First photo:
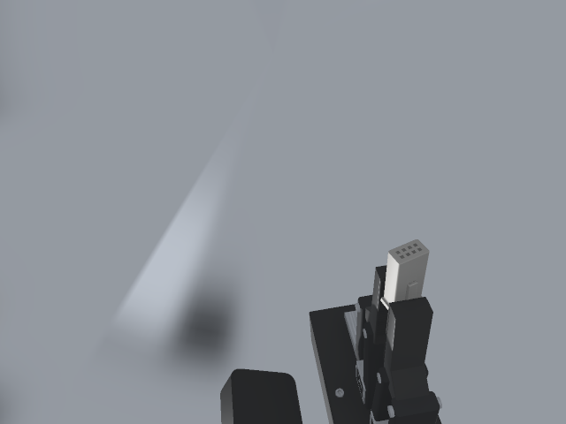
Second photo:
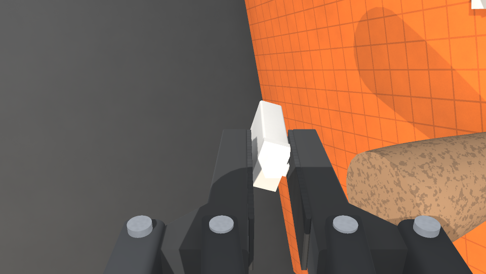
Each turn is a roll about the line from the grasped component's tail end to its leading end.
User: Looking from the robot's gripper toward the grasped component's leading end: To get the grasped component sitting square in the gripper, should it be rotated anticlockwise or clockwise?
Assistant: anticlockwise
